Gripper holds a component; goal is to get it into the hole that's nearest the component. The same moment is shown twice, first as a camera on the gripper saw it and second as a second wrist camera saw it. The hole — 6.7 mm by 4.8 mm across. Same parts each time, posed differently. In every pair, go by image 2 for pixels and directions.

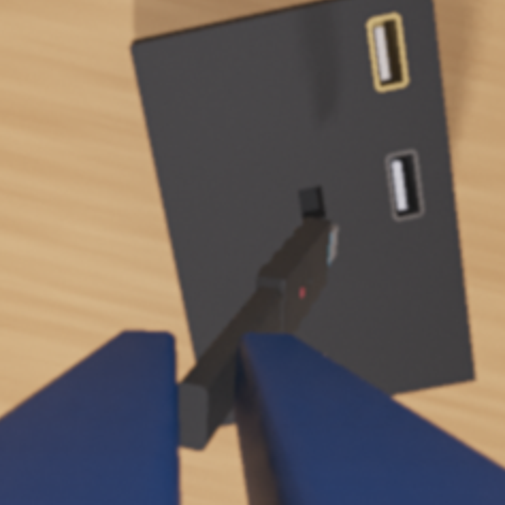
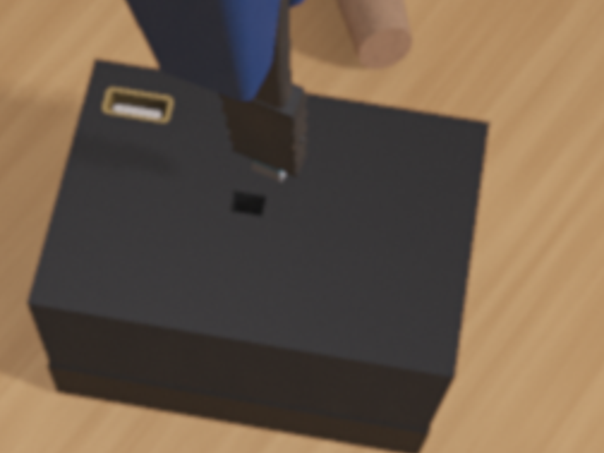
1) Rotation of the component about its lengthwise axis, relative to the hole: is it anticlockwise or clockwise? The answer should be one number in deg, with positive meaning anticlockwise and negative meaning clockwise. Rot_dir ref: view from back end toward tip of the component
-13.2

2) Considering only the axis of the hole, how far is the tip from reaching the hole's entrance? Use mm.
12.4 mm

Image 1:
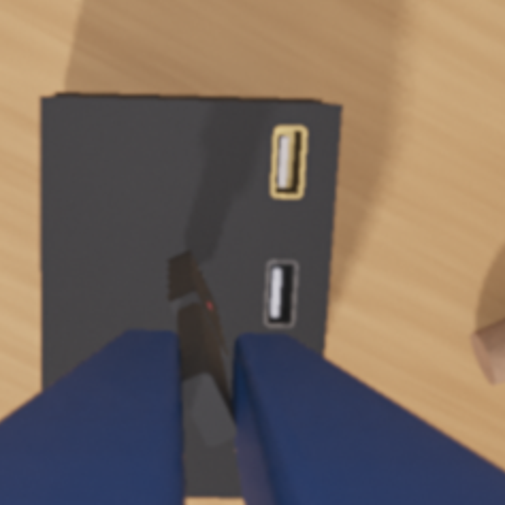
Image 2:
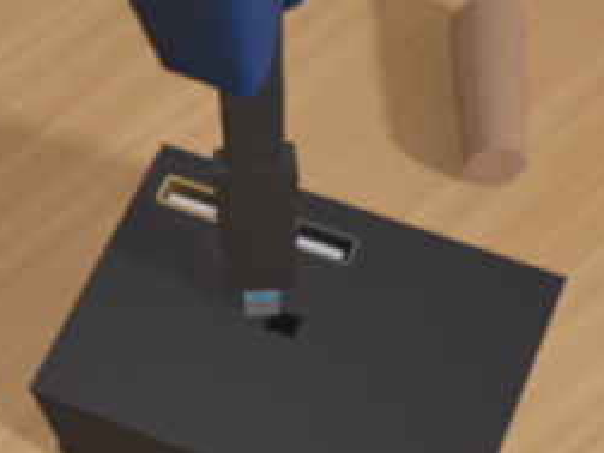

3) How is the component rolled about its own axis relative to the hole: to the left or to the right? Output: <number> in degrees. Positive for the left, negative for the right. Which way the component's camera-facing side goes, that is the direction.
-26.9

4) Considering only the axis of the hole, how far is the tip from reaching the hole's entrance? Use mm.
2.4 mm
